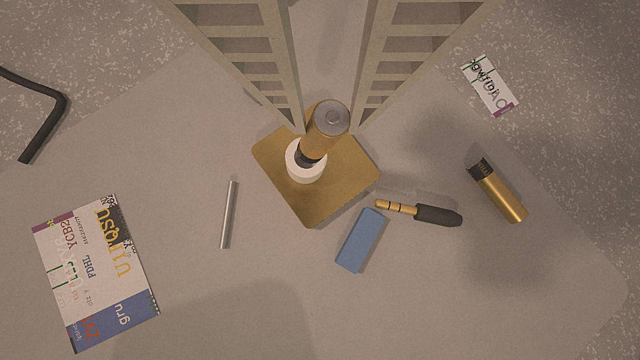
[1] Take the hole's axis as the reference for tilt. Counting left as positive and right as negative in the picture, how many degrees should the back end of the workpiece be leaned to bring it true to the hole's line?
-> 6°
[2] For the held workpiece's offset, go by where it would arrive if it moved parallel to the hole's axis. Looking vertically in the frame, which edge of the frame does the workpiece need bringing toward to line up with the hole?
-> The top edge
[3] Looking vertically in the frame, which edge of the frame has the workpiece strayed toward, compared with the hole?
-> The bottom edge
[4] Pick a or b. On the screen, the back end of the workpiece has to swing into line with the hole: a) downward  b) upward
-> b
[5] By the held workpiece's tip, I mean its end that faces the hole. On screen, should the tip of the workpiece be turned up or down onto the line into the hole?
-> down
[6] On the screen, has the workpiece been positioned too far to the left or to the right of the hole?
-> It has been positioned too far to the right.
